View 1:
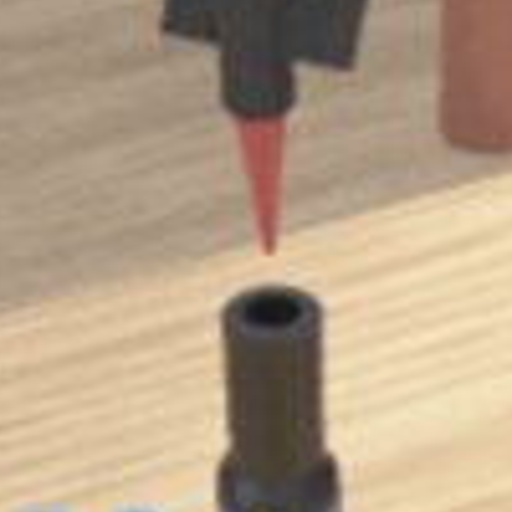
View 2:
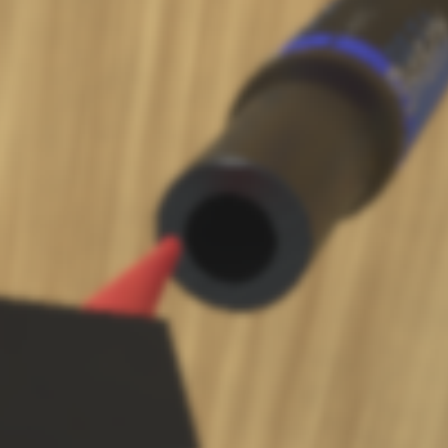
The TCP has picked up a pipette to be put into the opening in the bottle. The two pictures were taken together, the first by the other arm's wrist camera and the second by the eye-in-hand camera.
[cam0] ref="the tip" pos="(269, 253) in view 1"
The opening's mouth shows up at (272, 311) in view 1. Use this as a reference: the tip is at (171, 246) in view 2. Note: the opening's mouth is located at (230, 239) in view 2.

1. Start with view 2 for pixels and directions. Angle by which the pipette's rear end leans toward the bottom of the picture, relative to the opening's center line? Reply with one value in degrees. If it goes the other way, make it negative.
+2.6
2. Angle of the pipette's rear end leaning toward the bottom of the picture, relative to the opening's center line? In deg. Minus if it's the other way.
+2.6
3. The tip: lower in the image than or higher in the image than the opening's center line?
higher
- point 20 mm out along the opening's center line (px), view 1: (268, 203)
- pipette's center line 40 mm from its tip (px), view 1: (254, 27)
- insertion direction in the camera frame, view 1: [0.06, 0.78, 0.62]
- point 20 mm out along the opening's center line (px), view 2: (165, 317)
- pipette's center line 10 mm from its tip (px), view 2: (139, 290)
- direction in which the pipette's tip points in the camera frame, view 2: [0.39, -0.51, 0.77]
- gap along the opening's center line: 8.5 mm
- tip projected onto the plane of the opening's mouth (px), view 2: (198, 216)
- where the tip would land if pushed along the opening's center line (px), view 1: (271, 298)
